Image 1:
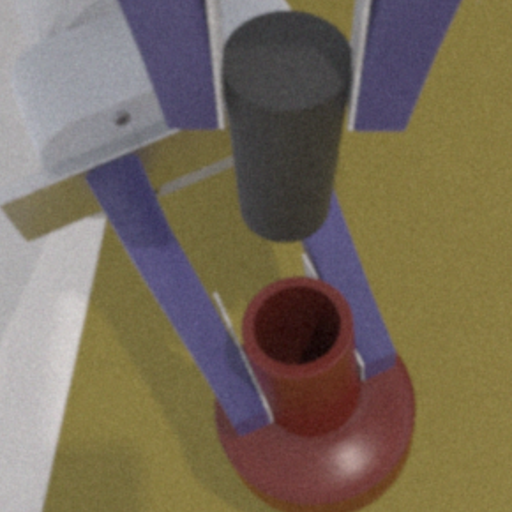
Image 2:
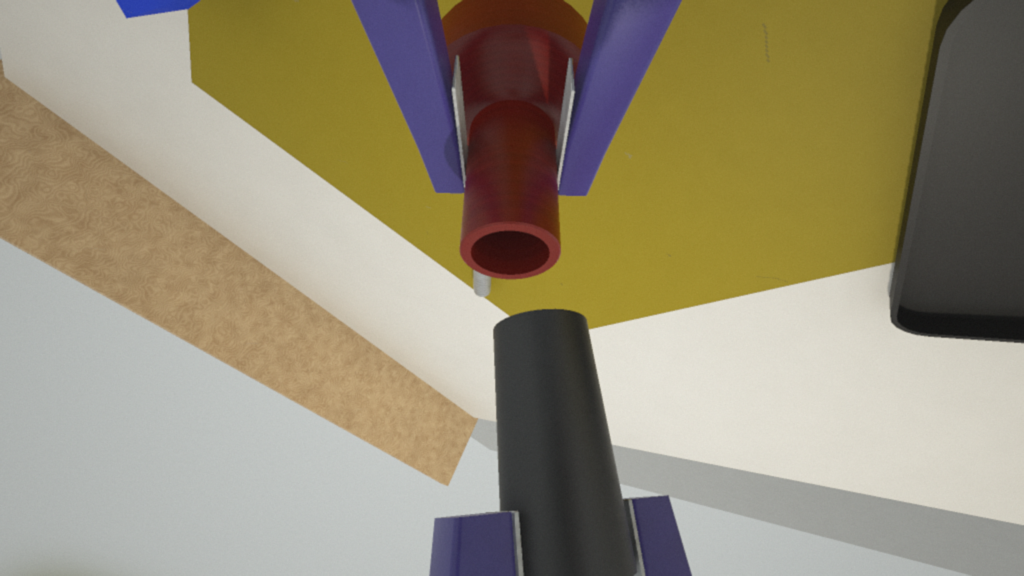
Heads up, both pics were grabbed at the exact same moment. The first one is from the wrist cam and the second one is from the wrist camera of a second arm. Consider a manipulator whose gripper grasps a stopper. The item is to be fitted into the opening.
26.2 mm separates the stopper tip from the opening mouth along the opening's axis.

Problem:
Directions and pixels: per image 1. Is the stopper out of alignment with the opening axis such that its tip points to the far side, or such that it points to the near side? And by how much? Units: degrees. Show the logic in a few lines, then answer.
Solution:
Tip at (284, 204)
30 mm back along its center line: (286, 106)
If it were straight, that would be at (266, 104)
The difference has a component of 5.4 px to the near side
At about 4.44 px/mm, that's 5.4 / 4.44 = 1.2 mm
Its rear end leans asin(1.2 / 30) = 2° that way, so its tip points to the far side
=> far side, 2°
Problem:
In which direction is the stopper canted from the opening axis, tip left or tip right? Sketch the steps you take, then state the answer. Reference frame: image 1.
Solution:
Tip at (284, 204)
30 mm back along its center line: (286, 106)
If it were straight, that would be at (266, 104)
The difference has a component of 19.2 px right
At about 5.84 px/mm, that's 19.2 / 5.84 = 3.3 mm
Its rear end leans asin(3.3 / 30) = 6° that way, so its tip points left
=> left
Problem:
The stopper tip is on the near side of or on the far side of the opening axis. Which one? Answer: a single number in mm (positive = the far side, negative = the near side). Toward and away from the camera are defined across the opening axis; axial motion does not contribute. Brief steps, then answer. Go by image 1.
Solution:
Image 1: tip at (284, 204), opening at (296, 324)
Image 2: tip at (539, 327), opening at (510, 254)
Let g be the gap along the axis, d the offset away from image 1's camera, and s the offset to the right in image 1
s ≈ 2.5 mm
In image 1 it looks 24.7 mm out along the axis: 0.45 g + 0.9 d - 0.01 s = 24.7
In image 2 it looks 14.2 mm out along the axis: 0.83 g - 0.54 d + 0.14 s = 14.2
Solving: g = 26.1 mm, d = 14.4 mm
=> 14.4
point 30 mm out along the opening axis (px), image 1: (282, 256)
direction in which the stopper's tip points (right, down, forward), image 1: [0.01, 0.45, 0.89]
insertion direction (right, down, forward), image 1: [0.12, 0.47, 0.88]
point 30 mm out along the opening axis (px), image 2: (508, 368)
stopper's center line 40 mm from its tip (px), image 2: (567, 564)
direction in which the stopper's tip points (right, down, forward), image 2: [-0.08, -0.90, 0.43]
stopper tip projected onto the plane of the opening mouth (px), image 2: (537, 221)
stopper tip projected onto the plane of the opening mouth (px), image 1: (296, 267)
